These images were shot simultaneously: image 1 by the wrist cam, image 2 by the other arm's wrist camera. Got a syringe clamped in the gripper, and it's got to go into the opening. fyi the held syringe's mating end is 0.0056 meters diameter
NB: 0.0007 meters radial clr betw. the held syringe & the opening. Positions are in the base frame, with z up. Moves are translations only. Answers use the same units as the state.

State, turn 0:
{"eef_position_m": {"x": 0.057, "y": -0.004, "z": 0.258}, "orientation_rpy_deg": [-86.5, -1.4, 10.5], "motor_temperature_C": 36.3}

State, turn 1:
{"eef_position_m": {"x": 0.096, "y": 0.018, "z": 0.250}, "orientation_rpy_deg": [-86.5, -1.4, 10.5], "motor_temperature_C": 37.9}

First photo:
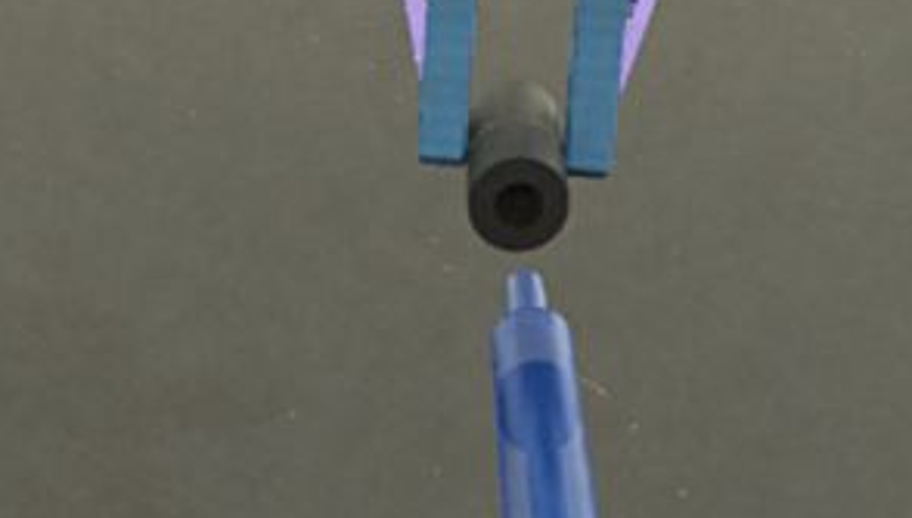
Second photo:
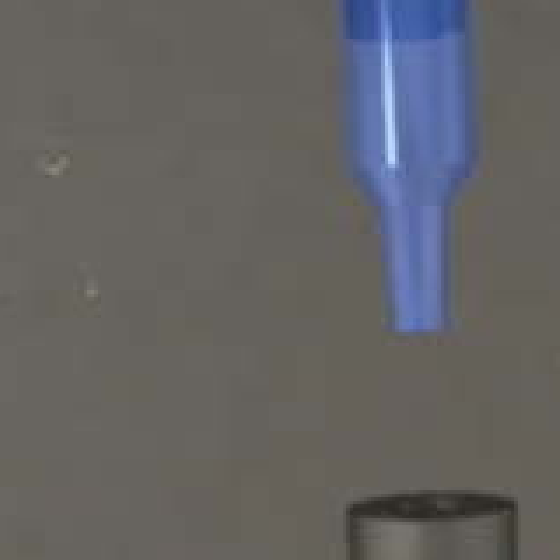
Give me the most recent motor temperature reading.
37.9 C
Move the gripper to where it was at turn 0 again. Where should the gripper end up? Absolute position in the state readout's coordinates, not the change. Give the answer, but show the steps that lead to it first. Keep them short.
Now at {"x": 0.096, "y": 0.018, "z": 0.250}
Move by {"x": -0.039, "y": -0.022, "z": 0.008}
x: 0.096 - 0.039 = 0.057
y: 0.018 - 0.022 = -0.004
z: 0.250 + 0.008 = 0.258
=> {"x": 0.057, "y": -0.004, "z": 0.258}
